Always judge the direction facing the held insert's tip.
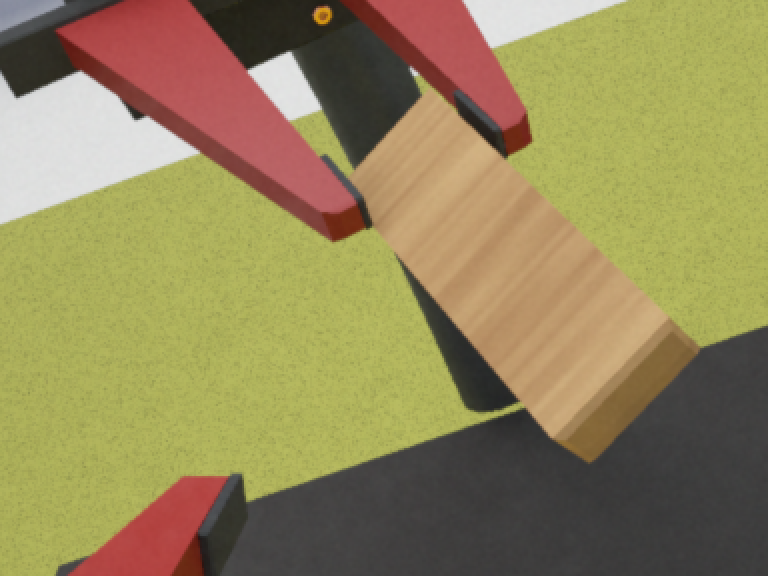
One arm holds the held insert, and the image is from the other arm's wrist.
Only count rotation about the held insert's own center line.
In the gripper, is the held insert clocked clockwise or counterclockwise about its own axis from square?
Counterclockwise

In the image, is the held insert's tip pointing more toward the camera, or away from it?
Toward
